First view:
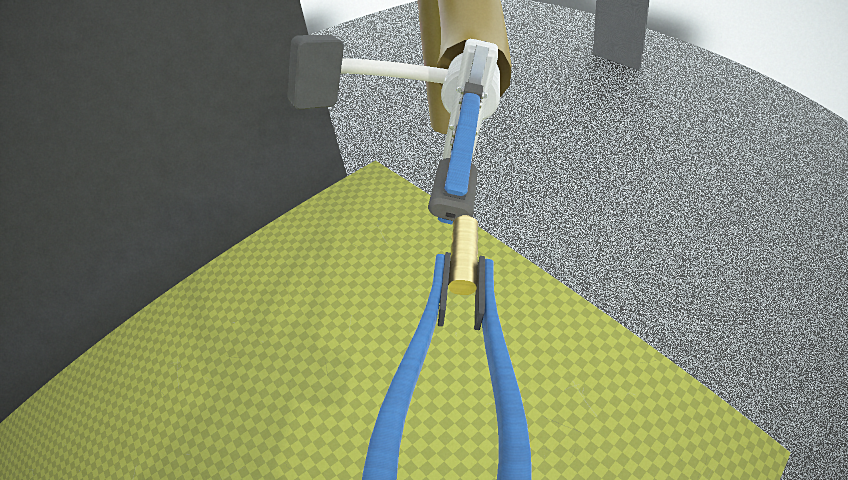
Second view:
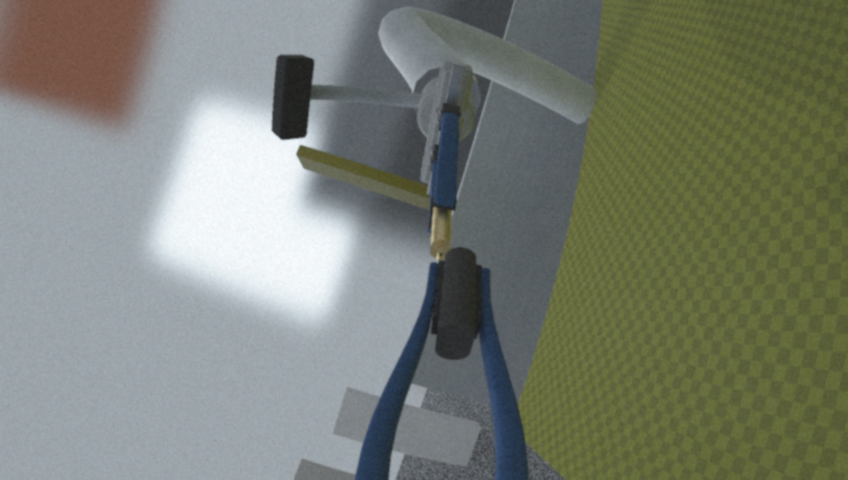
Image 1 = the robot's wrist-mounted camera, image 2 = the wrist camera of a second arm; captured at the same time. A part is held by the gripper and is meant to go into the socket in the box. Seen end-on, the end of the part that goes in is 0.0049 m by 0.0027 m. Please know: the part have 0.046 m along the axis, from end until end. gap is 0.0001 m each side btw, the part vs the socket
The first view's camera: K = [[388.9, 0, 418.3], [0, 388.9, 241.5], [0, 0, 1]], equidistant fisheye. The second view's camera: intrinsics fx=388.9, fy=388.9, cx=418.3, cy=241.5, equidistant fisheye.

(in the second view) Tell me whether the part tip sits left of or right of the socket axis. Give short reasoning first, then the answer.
Tip at [440, 258], socket at [462, 265]
Gap along the axis ≈ 10.0 mm
Pushed straight in, it lands at [438, 273]
Its miss has a component of 23.6 px left
Scale that way ≈ 2.24 px/mm
Offset = 23.6 / 2.24 = 10.5 mm
Answer: left

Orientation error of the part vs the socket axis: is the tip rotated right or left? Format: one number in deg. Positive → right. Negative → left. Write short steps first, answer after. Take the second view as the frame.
Tip at [440, 258]
30 mm back along its center line: [441, 221]
If it were straight, that would be at [444, 219]
The difference has a component of 2.4 px left
At about 1.89 px/mm, that's 2.4 / 1.89 = 1.3 mm
Its tail end leans asin(1.3 / 30) = 2° that way, so its tip points right
Answer: 2

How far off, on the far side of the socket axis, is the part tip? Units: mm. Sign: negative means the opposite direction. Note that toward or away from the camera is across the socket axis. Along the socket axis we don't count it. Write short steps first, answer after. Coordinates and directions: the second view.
The second view: tip at [440, 258], socket at [462, 265]
The first view: tip at [465, 216], socket at [450, 215]
Let g be the gap along the axis, d the offset away from the second view's camera, and s the offset to the right in the second view
s ≈ -10.5 mm
In the second view it looks 2.8 mm out along the axis: 0.71 g - 0.71 d - 0.03 s = 2.8
In the first view it looks 7.5 mm across the axis (right is positive): 0.99 d - 0.1 s = 7.5
Solving: g = 10.0 mm, d = 6.5 mm
Answer: 6.5

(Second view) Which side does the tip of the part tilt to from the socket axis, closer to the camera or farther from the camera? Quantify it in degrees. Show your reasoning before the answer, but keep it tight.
Tip at [440, 258]
30 mm back along its center line: [441, 221]
If it were straight, that would be at [444, 219]
The difference has a component of 2.2 px farther from the camera
At about 1.48 px/mm, that's 2.2 / 1.48 = 1.5 mm
Its tail end leans asin(1.5 / 30) = 3° that way, so its tip points closer to the camera
Answer: closer, 3 deg
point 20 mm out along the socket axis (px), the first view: [445, 241]
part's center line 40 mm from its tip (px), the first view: [462, 276]
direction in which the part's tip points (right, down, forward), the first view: [0.12, -0.68, 0.73]
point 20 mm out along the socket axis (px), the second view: [464, 235]
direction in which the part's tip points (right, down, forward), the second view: [-0.07, 0.63, -0.78]
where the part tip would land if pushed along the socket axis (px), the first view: [467, 203]
